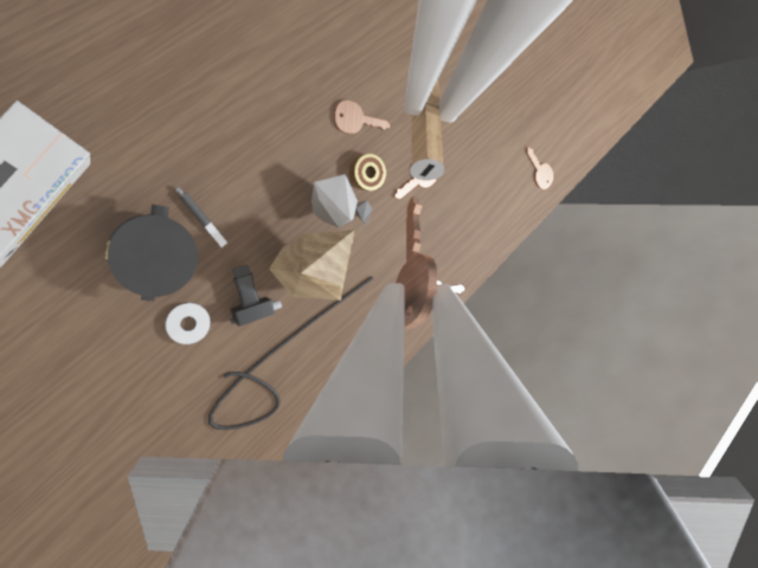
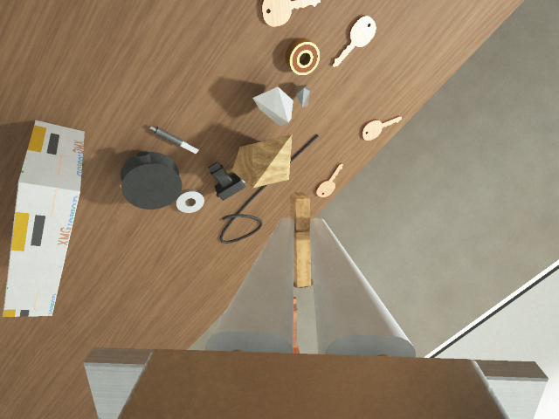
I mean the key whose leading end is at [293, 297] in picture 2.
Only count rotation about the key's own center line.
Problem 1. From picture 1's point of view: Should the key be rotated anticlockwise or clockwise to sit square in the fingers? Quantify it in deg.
Anticlockwise, 28.4°
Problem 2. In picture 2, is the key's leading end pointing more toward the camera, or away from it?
Toward
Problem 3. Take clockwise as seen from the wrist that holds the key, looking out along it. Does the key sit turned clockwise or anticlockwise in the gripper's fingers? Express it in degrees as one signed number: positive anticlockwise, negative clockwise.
-28.4
